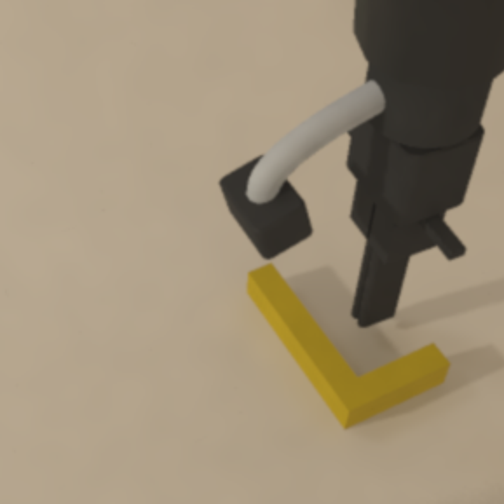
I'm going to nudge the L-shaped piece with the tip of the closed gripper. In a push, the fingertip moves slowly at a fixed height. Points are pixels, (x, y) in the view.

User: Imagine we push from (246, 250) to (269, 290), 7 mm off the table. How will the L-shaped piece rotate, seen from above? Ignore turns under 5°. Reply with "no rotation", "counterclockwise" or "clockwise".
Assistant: no rotation
